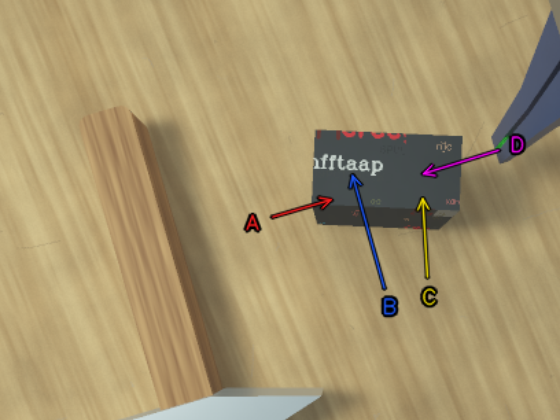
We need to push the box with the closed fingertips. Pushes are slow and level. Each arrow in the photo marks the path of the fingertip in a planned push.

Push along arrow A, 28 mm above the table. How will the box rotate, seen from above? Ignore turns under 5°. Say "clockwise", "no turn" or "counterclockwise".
no turn
